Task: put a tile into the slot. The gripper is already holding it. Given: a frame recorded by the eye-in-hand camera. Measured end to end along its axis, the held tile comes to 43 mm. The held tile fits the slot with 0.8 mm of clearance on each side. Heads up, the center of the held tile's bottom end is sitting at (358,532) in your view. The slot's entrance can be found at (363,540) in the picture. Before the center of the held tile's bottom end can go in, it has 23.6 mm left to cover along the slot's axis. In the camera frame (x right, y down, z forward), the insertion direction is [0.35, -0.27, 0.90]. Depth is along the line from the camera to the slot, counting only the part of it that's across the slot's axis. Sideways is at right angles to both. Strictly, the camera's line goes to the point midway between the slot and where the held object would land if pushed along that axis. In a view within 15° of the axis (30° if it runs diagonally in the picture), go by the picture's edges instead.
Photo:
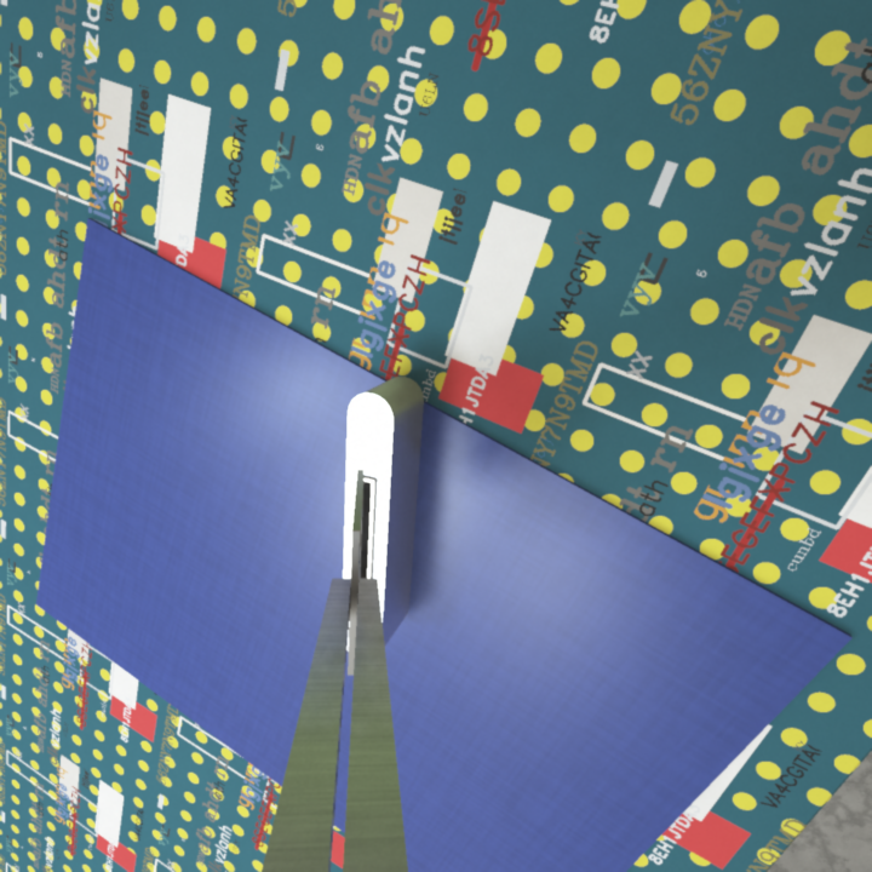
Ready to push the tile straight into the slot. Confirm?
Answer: No. Tilt the tile's rear end 21° toward the top of the picture and 16° away from the viewer, pivoting on its leading end. Move the tile 3.4 mm toward the bottom of the picture and 19.9 mm away from the viewer. Then slide it straight in.
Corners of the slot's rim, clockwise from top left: (361,481), (370,483), (365,594), (357,592)
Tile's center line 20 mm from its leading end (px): (356,563)
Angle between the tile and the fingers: 0°
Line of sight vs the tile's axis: 30°
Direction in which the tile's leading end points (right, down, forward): [-0.09, -0.33, 0.94]
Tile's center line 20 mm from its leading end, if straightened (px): (330,559)
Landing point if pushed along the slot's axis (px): (385,507)
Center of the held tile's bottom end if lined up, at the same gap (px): (335,568)
